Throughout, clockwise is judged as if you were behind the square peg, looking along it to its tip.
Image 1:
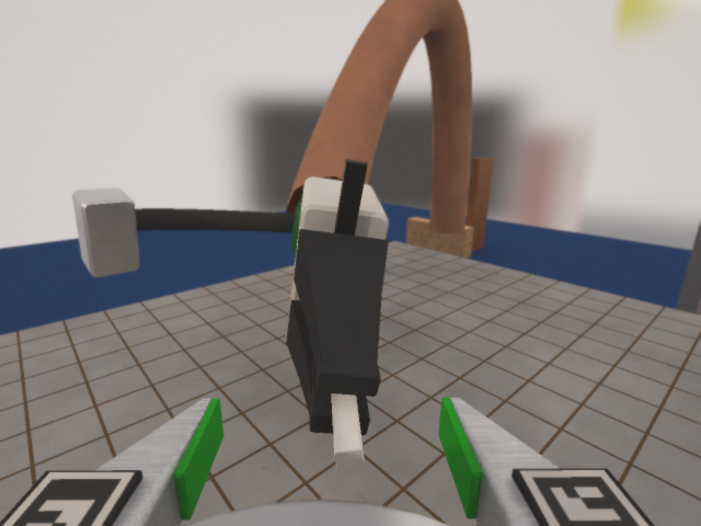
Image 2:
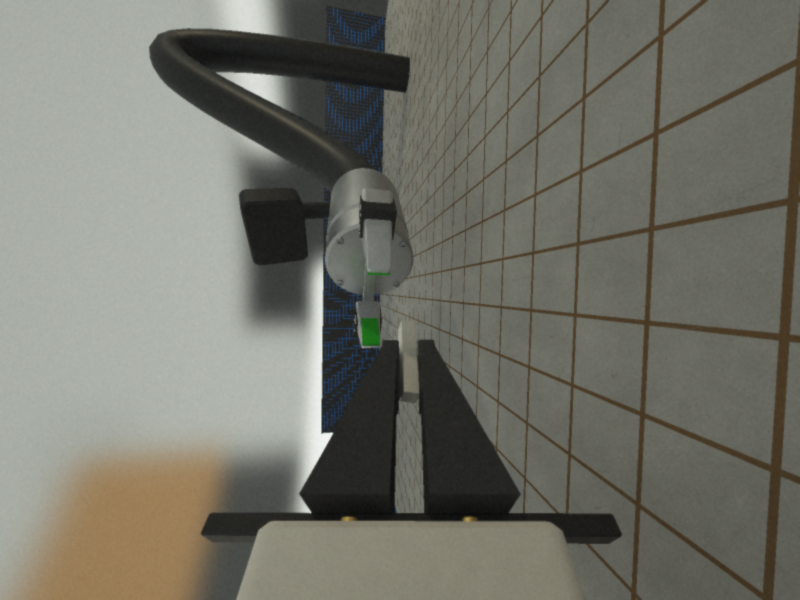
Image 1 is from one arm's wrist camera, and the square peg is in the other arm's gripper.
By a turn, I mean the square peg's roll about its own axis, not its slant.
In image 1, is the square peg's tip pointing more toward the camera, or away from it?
toward

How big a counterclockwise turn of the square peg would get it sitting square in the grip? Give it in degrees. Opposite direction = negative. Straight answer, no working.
16

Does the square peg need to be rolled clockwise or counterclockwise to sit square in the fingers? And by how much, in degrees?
counterclockwise, 16°
